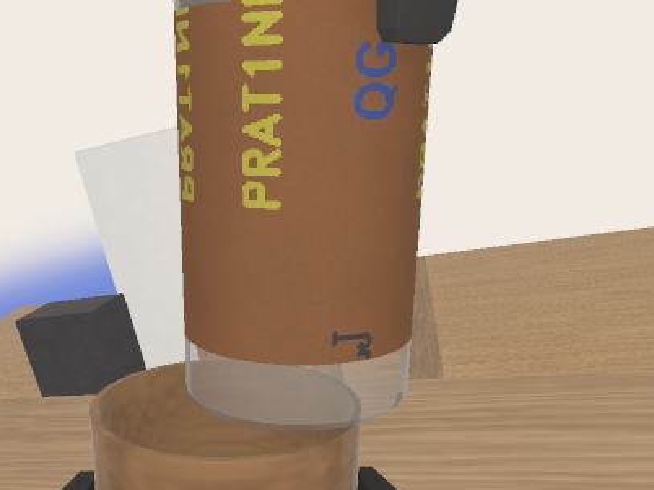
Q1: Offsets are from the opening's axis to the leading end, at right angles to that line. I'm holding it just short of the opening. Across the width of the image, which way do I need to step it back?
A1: To the left.
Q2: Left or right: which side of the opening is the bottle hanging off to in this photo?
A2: right
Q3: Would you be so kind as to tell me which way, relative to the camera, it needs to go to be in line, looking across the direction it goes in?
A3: Toward the camera
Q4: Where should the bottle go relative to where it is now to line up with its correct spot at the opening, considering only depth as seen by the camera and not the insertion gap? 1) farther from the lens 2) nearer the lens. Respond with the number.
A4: 2
